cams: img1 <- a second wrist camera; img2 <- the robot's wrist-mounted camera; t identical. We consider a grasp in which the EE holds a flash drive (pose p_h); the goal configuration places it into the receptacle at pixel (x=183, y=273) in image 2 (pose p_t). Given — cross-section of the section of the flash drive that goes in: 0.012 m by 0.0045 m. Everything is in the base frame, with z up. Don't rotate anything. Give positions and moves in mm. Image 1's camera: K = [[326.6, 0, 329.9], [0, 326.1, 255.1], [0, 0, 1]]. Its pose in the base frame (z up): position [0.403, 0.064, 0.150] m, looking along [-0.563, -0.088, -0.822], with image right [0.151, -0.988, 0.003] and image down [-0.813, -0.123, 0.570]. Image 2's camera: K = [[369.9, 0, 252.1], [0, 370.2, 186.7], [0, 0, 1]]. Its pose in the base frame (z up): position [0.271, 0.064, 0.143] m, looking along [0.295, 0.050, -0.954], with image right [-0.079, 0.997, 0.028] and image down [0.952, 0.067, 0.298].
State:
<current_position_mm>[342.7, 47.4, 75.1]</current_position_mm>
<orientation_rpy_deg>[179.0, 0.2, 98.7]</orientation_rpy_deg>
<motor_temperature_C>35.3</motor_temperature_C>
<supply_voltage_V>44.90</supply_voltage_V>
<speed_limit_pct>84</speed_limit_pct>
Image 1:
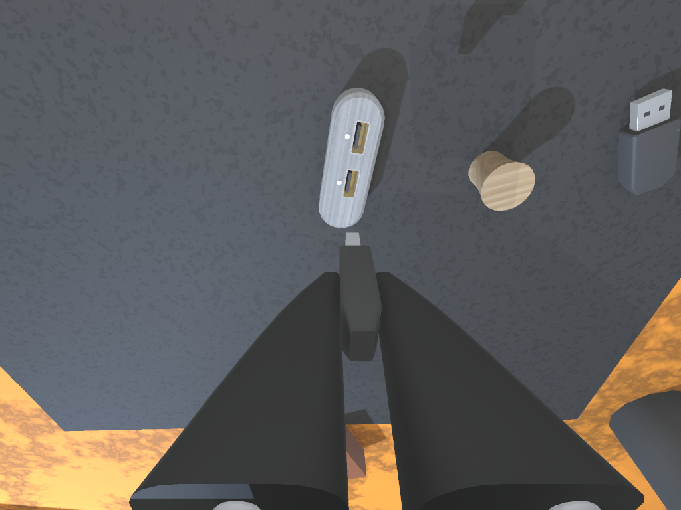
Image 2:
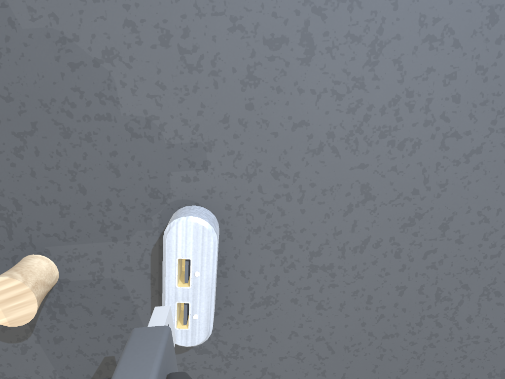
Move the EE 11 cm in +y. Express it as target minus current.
[0.0, 110.0, 0.0]
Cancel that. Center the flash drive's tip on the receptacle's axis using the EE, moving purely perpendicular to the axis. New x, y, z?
[349.9, 46.8, 75.1]
